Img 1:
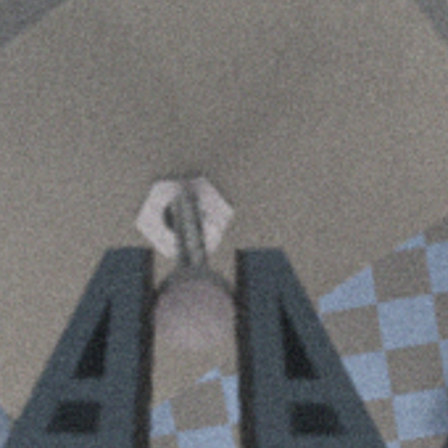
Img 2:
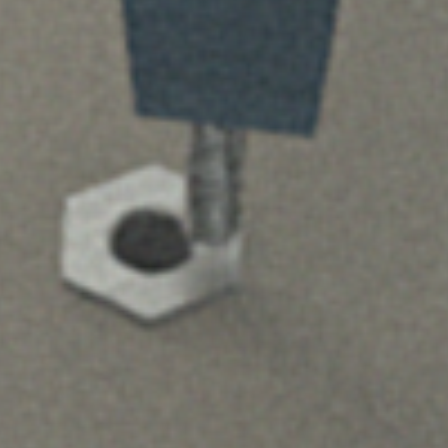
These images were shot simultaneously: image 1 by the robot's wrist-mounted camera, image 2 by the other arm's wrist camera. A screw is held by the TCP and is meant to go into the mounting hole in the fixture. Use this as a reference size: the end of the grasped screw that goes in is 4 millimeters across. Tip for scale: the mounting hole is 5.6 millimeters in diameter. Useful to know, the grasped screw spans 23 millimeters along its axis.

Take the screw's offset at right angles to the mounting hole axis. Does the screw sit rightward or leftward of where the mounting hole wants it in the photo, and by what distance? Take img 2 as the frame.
Rightward, 3.9 mm
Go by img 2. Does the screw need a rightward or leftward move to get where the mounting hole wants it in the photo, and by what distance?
Leftward, 3.9 mm
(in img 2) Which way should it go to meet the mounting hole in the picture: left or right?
Left
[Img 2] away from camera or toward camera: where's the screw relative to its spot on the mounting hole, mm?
toward camera, 0.8 mm
